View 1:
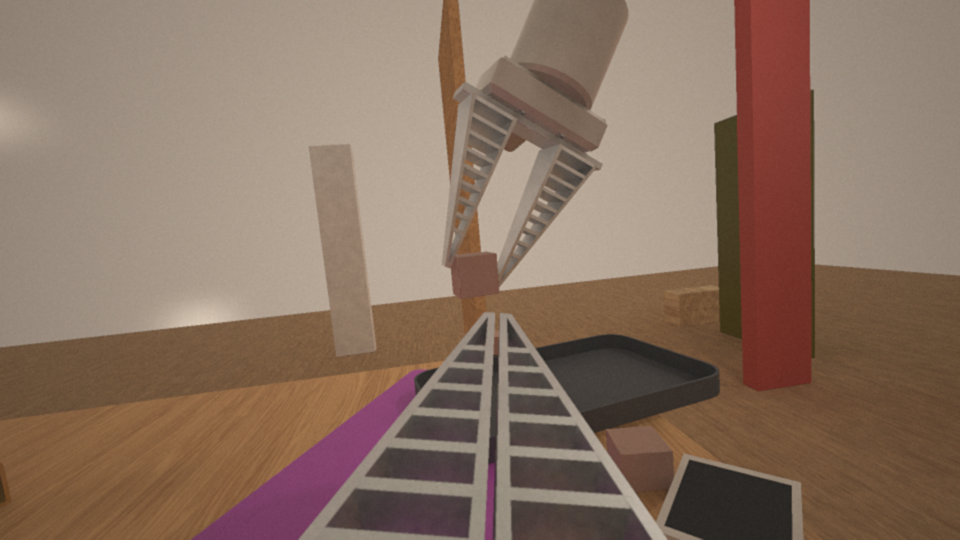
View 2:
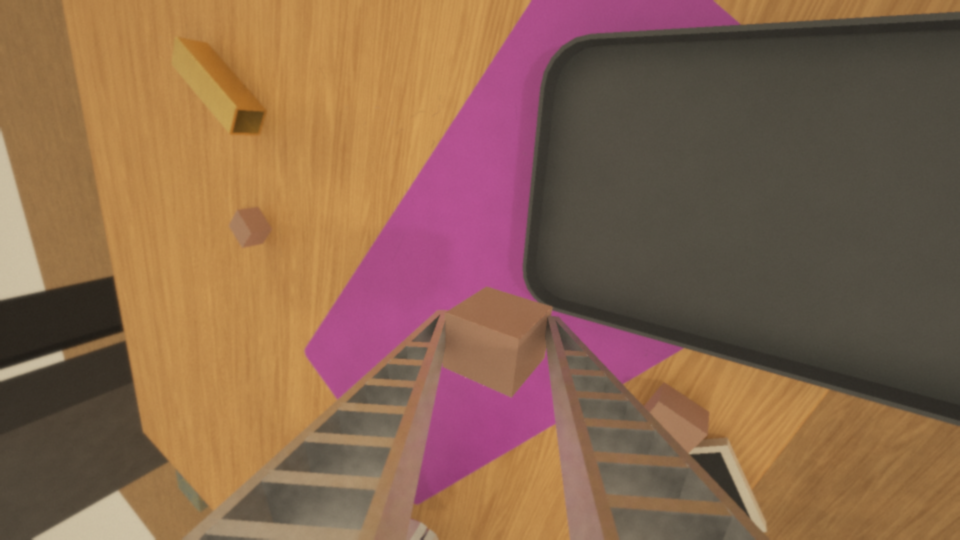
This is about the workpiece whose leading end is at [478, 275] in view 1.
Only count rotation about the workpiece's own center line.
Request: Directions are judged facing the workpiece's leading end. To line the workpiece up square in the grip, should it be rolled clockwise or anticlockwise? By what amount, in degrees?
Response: 28° clockwise

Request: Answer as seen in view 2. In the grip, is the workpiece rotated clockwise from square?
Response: Yes
